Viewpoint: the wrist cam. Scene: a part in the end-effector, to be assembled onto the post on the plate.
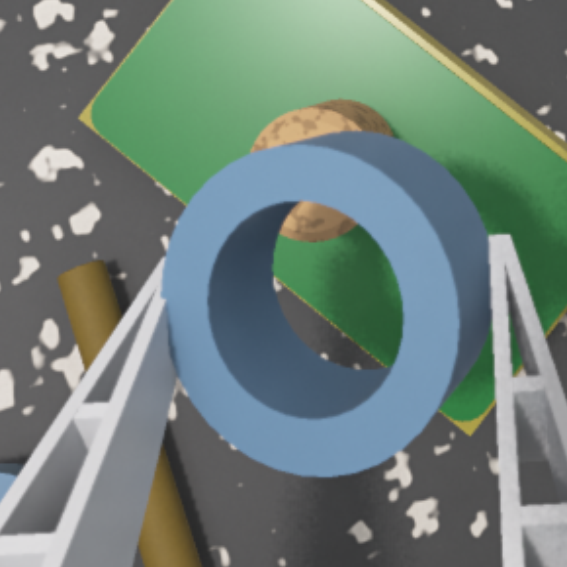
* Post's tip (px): (309, 176)
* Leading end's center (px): (357, 274)
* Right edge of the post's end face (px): (365, 176)
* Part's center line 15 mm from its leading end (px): (307, 306)
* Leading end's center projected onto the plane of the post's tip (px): (386, 228)
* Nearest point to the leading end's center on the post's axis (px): (262, 208)

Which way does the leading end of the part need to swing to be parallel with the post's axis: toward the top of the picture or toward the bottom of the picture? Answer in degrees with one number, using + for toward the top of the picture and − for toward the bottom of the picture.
-1

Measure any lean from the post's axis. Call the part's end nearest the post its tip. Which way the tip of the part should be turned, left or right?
It should be turned to the left.

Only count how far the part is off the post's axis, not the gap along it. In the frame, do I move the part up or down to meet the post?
up

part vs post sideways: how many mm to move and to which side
13 mm, left
